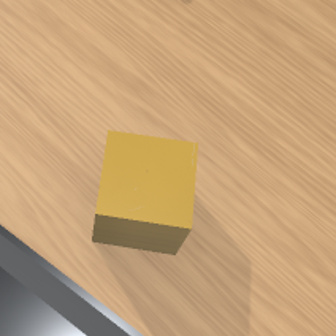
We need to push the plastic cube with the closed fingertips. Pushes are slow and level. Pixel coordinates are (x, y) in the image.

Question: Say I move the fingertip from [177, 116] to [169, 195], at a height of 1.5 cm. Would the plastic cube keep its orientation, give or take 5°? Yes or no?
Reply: No
